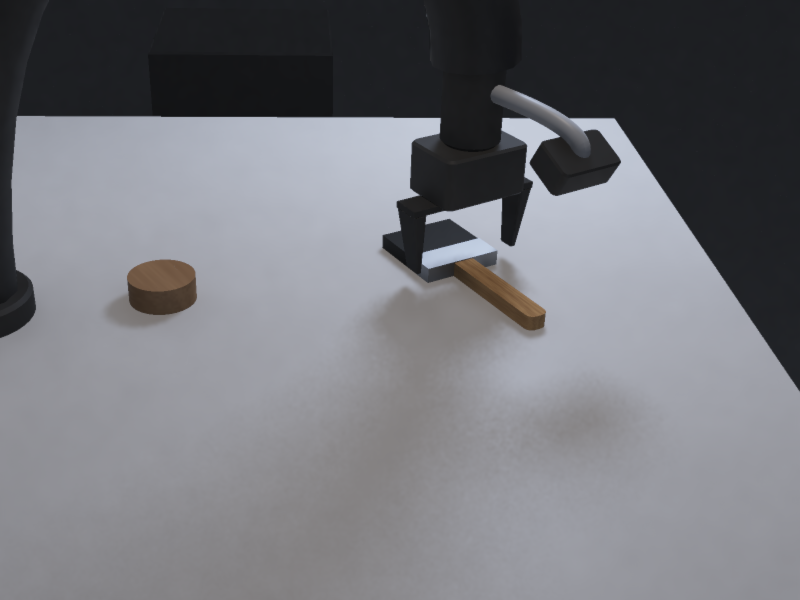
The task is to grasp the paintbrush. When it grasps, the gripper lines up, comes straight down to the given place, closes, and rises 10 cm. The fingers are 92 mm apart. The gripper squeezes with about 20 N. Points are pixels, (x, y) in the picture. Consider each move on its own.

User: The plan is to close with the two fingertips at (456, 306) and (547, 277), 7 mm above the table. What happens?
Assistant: It's held firmly, and lifts cleanly.

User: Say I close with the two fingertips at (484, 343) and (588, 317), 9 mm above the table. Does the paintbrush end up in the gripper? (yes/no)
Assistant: no

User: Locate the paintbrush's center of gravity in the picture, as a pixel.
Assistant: (457, 262)

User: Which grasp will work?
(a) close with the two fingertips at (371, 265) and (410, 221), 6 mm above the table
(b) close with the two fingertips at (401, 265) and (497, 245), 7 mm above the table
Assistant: (b)

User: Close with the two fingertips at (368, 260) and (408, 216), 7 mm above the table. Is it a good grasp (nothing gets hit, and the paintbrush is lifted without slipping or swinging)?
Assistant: No

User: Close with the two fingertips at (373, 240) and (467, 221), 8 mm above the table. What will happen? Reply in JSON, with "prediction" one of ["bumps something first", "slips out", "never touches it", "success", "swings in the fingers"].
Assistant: {"prediction": "success"}
